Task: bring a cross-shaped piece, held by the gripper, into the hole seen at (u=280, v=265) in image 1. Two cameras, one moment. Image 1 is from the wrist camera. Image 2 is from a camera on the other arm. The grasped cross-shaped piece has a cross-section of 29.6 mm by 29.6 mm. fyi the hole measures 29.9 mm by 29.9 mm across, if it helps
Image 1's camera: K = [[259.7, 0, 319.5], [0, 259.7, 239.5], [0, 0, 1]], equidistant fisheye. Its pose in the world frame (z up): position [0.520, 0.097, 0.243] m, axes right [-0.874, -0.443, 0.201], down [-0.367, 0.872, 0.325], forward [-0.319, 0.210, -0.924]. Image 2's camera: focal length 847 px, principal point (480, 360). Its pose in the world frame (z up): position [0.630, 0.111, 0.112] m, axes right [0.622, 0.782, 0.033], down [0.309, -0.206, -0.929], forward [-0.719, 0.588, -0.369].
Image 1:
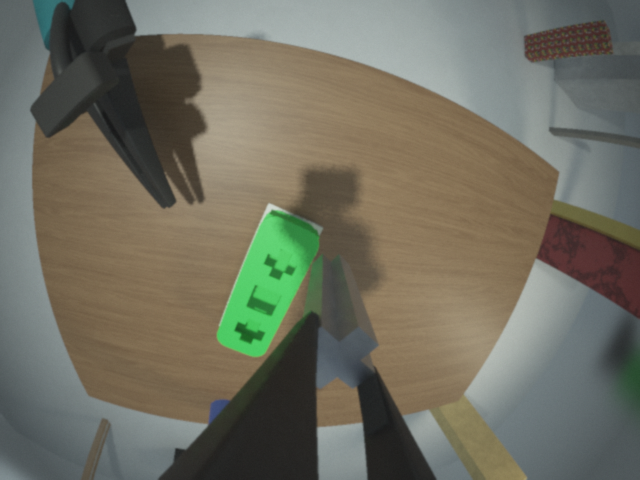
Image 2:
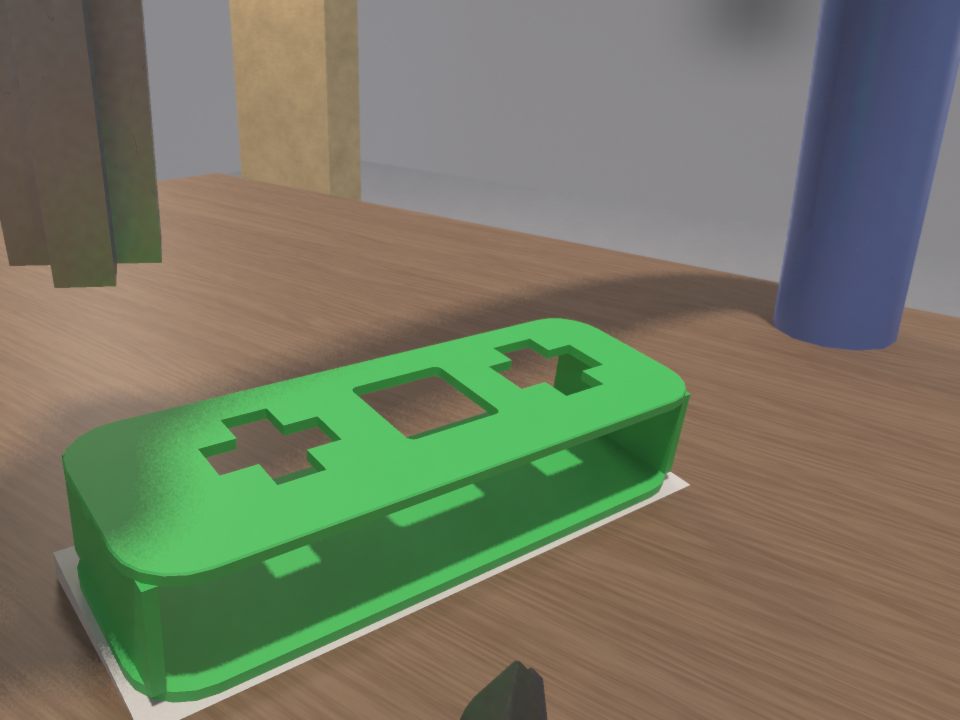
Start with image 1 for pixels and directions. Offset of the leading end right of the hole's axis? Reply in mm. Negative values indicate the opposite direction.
+42.5
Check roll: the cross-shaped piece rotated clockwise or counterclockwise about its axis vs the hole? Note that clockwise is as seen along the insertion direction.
clockwise
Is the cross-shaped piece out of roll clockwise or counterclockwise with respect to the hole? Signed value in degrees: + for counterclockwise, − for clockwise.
-20
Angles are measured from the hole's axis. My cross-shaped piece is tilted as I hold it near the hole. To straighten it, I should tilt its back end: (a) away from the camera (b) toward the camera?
a
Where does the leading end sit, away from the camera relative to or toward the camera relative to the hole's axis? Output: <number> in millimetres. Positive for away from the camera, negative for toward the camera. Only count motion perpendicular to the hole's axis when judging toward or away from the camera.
-5.7
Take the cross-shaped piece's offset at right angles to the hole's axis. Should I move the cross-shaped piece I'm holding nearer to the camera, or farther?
I should move it farther.
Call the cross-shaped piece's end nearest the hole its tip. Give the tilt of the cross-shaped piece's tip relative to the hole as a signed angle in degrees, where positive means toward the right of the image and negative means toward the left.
+6°
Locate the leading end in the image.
(330, 271)
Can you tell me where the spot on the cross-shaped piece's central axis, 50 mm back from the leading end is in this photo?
(332, 294)
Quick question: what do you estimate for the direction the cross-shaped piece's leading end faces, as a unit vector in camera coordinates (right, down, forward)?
[0.01, -0.16, 0.99]
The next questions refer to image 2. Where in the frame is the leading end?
(89, 250)
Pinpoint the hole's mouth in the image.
(271, 444)
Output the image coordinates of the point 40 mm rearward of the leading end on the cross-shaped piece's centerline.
(63, 66)
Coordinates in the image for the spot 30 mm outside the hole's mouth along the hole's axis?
(271, 325)
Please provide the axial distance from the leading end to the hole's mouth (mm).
38.6 mm
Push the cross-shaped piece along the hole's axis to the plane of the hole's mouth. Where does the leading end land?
(105, 403)
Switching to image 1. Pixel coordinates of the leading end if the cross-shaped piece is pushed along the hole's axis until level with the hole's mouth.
(325, 255)
